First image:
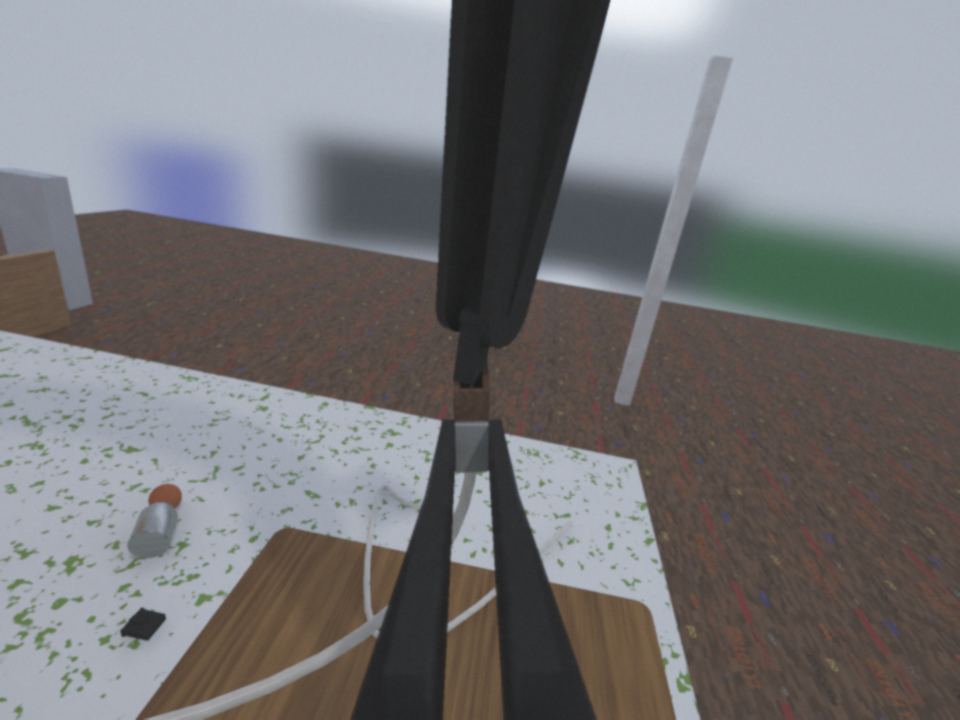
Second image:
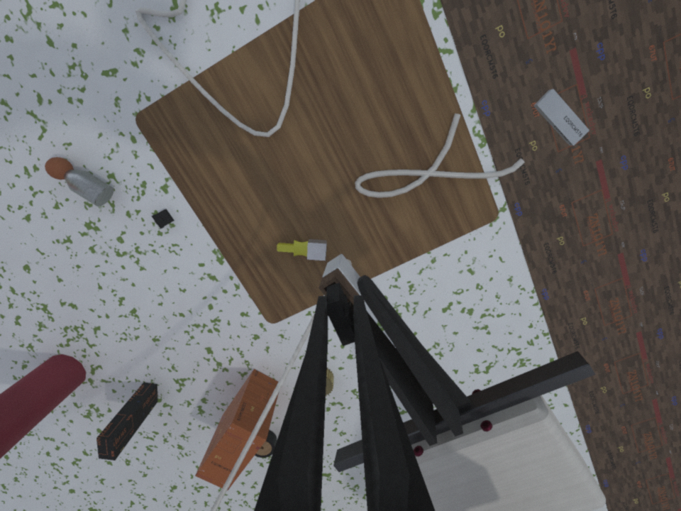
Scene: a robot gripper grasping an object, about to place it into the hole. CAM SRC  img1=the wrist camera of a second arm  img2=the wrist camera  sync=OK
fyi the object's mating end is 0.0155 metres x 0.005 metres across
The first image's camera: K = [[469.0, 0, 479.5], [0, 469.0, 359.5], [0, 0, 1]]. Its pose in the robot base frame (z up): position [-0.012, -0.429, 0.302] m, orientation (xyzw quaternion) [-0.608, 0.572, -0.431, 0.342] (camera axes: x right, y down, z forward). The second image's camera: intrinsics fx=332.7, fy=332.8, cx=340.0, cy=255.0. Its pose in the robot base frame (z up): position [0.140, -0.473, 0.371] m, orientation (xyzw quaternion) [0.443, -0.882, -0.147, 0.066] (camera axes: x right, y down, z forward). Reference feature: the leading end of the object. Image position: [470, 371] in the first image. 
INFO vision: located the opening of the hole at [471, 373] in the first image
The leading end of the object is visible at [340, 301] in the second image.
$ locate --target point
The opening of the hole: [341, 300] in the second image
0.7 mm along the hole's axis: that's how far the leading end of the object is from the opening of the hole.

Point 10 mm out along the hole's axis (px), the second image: [338, 314]
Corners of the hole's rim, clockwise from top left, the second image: [323, 288], [334, 281], [358, 311], [347, 317]
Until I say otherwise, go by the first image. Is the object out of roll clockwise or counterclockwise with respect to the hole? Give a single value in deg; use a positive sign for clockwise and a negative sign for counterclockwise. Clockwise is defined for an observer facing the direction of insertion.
14.4
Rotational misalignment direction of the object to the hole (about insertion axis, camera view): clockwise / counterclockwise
clockwise
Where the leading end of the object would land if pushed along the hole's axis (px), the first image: [470, 373]
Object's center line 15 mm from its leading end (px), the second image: [340, 320]
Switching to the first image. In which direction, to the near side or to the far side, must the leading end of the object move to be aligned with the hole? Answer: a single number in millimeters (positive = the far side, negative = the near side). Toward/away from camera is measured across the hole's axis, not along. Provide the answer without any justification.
0.0
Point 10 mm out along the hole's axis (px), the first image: [471, 336]
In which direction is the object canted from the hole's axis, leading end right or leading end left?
Left
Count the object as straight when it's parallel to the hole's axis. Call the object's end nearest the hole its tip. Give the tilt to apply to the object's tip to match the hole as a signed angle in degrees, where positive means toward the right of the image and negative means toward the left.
+8.2°
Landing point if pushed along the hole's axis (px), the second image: [340, 300]
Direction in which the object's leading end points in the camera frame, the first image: [-0.15, 0.91, 0.40]
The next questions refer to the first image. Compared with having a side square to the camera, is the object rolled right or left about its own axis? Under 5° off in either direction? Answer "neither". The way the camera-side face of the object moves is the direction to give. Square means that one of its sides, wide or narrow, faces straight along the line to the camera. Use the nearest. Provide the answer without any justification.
Left
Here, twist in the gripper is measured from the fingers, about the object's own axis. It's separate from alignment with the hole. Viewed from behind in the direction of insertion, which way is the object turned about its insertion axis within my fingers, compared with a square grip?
Anticlockwise
